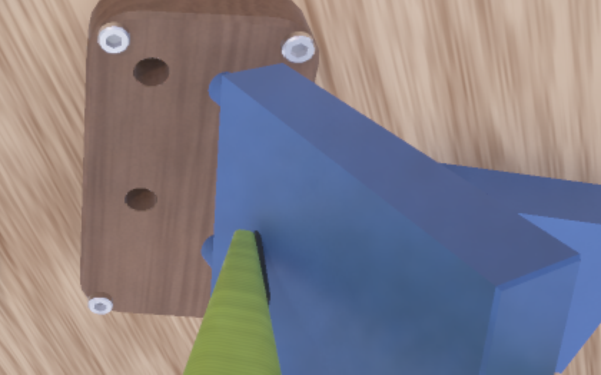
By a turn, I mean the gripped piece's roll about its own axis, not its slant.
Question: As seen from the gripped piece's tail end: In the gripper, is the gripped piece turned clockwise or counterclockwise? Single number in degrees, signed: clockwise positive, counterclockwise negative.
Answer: -4
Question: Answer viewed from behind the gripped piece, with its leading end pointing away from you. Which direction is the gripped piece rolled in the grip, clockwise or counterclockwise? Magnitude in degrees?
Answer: 4° counterclockwise
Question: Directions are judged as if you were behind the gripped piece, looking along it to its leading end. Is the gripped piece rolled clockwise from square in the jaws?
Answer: No
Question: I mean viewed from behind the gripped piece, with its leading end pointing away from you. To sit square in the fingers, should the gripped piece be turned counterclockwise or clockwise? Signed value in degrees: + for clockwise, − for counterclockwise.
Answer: 4
